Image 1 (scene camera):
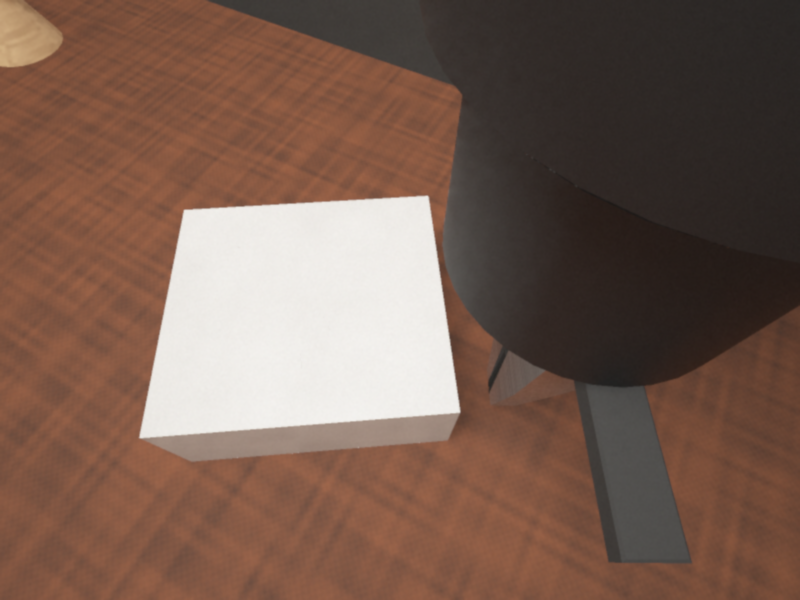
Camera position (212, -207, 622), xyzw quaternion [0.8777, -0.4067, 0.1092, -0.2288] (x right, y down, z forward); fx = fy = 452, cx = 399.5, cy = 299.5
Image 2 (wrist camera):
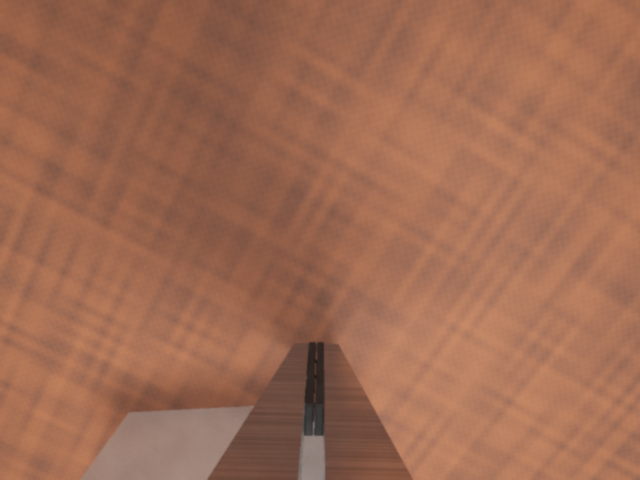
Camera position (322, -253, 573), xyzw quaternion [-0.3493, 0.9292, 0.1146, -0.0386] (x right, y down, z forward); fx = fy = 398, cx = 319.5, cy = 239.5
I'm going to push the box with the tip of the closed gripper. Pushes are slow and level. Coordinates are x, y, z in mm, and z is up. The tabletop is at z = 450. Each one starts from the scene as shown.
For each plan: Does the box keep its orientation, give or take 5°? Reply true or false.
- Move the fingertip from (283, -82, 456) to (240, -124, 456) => false
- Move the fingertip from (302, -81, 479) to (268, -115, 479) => true
